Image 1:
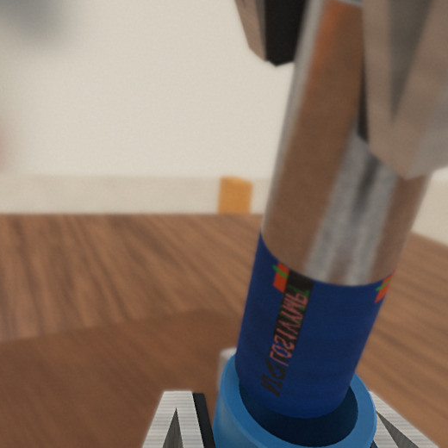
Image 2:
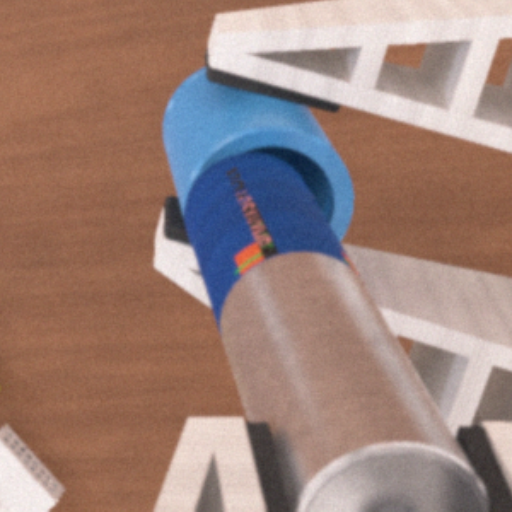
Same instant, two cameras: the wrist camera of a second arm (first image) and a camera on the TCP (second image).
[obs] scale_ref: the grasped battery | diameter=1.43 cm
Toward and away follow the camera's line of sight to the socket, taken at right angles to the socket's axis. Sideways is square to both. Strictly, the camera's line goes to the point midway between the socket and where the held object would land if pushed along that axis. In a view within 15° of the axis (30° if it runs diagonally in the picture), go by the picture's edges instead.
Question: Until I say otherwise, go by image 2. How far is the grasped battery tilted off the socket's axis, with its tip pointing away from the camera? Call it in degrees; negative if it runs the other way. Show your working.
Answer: Tip at [246, 209]
30 mm back along its center line: [316, 365]
If it were straight, that would be at [306, 361]
The difference has a component of 7.2 px away from the camera
At about 10.1 px/mm, that's 7.2 / 10.1 = 0.7 mm
Its rear end leans asin(0.7 / 30) = 1° that way, so its tip points towards the camera
Answer: -1
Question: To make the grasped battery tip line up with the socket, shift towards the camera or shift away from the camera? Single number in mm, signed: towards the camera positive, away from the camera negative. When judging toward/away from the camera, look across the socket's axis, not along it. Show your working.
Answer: Image 2: tip at [246, 209], socket at [269, 206]
Image 1: tip at [289, 370], socket at [297, 393]
Let g be the gap along the axis, d the offset away from image 2's camera, and s the offset to the right in image 2
s ≈ -2.5 mm
In image 2 it looks -0.6 mm out along the axis: 0.46 g + 0.89 d + 0.02 s = -0.6
In image 1 it looks 2.4 mm out along the axis: 0.64 g - 0.69 d - 0.33 s = 2.4
Solving: g = 1.2 mm, d = -1.2 mm
Answer: -1.2
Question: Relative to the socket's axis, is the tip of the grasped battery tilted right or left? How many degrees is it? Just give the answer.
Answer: Left, 1°
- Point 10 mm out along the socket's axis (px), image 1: [313, 341]
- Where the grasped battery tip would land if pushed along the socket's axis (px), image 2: [245, 205]
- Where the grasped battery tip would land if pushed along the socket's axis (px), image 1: [287, 376]
